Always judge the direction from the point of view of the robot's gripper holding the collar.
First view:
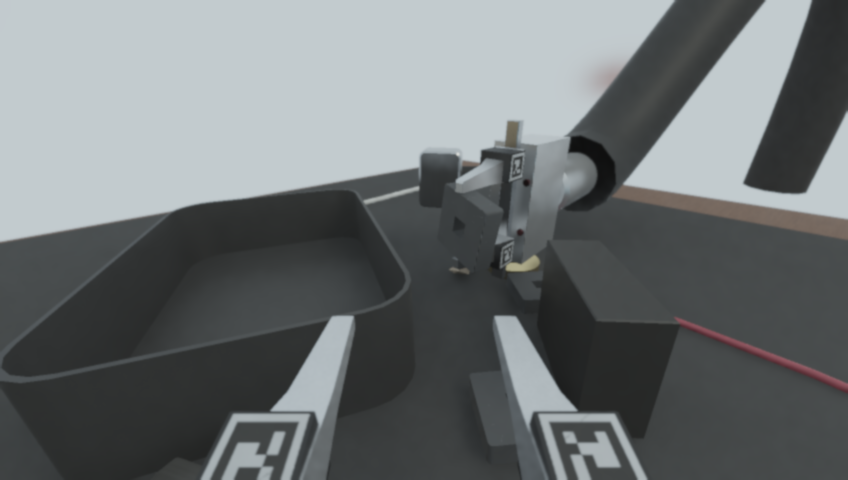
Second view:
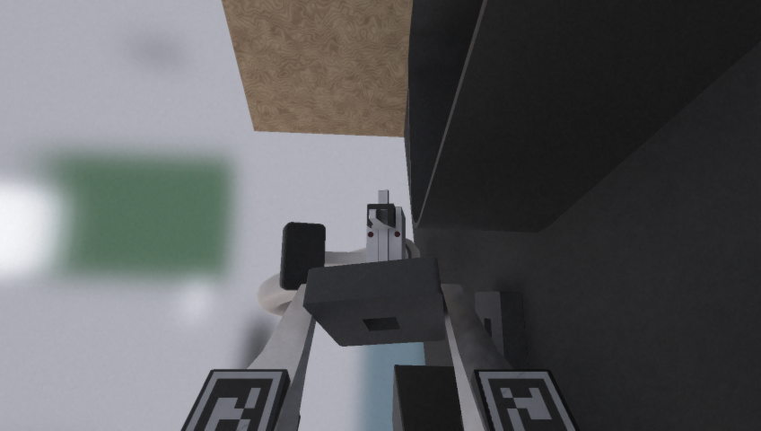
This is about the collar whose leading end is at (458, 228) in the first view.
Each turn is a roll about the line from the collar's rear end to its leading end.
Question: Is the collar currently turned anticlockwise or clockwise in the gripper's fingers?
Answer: Anticlockwise

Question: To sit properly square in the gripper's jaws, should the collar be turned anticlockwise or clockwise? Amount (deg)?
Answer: 11 degrees clockwise

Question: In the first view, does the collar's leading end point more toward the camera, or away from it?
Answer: Toward
